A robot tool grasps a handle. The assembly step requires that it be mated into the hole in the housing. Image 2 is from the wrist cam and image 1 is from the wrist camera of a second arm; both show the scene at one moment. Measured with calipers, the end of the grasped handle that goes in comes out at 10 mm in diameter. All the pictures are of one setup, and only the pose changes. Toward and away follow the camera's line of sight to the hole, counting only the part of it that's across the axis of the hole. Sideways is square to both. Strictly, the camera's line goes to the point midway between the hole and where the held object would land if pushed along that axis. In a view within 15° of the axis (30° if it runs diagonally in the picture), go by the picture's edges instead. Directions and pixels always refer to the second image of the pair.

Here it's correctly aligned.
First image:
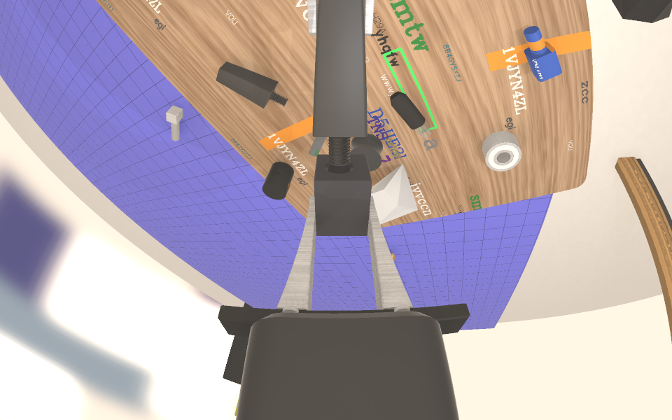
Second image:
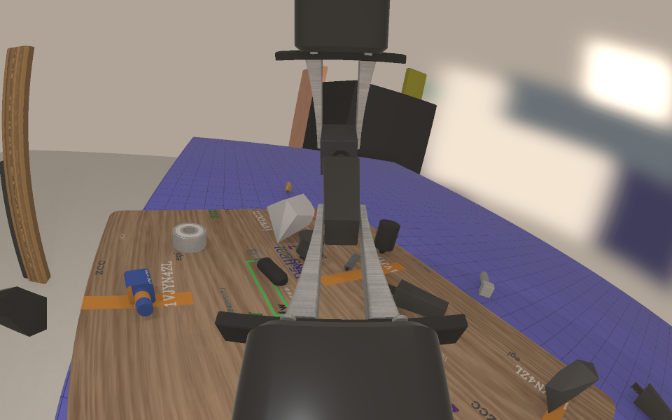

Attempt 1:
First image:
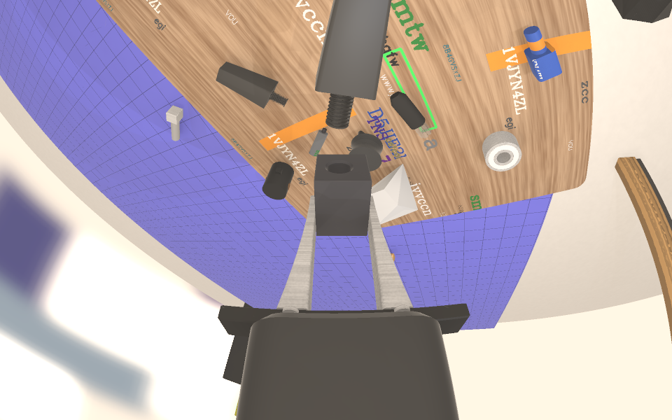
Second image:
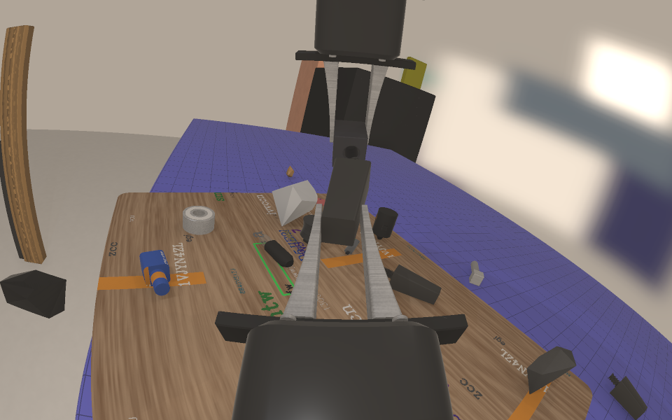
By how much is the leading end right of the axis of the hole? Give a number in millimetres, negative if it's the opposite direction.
2.0

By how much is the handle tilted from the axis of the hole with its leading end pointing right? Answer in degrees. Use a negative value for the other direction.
8

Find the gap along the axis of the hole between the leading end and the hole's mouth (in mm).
22.4 mm

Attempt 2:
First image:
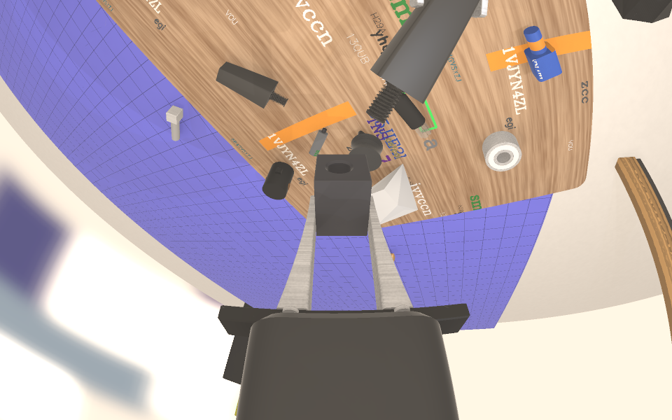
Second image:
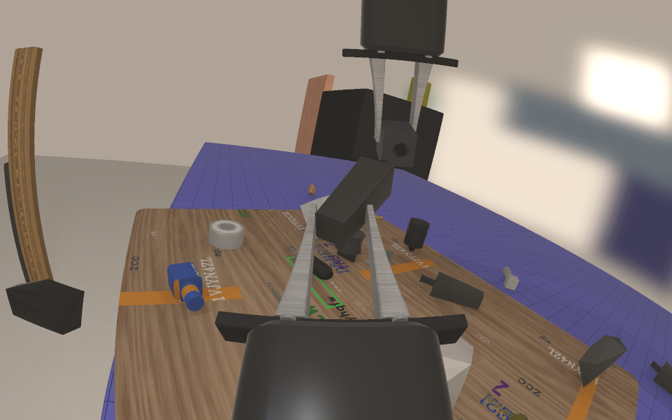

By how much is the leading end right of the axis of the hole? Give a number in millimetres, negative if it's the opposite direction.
-14.1

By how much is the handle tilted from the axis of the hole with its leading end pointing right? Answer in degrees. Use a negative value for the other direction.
27

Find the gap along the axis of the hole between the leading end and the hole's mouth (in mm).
23.8 mm

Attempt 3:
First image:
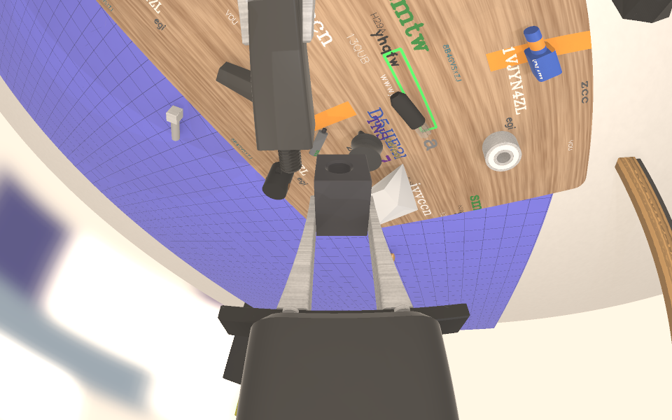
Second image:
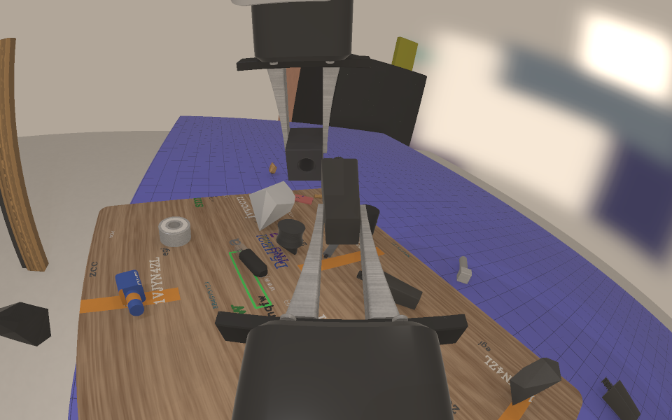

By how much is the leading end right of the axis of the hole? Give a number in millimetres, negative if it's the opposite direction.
21.7

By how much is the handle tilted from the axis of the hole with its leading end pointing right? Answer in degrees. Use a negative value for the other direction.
0

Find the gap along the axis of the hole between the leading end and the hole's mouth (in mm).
2.0 mm

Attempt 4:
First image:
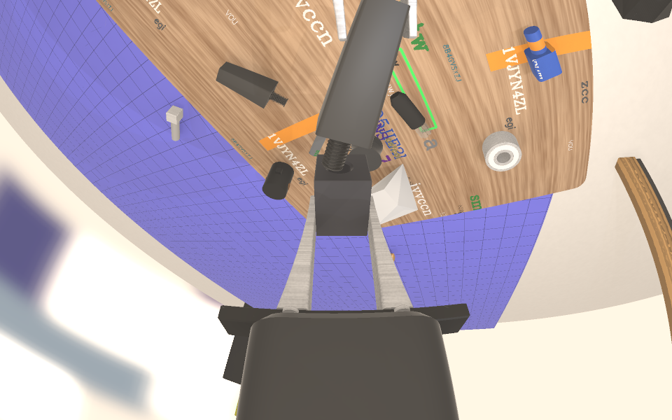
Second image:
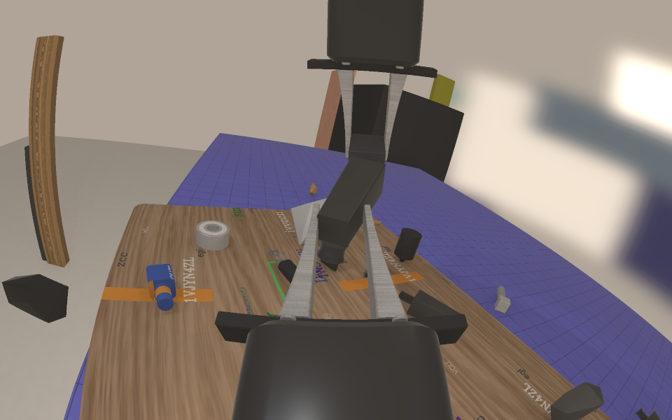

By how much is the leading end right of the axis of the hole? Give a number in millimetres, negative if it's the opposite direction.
3.7

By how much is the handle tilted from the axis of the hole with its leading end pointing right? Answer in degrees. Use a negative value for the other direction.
15

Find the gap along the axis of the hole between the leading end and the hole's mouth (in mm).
3.7 mm
